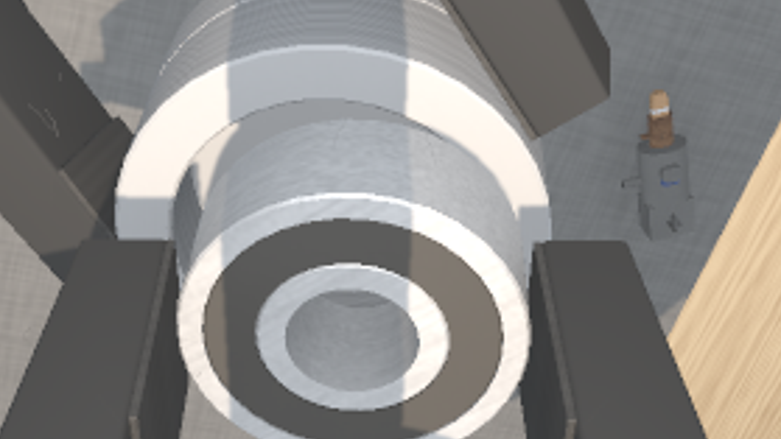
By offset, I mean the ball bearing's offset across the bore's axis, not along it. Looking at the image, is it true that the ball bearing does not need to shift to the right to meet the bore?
Yes

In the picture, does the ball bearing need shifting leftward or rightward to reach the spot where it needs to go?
It needs shifting leftward.

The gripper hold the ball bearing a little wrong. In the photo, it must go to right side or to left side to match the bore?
Left side
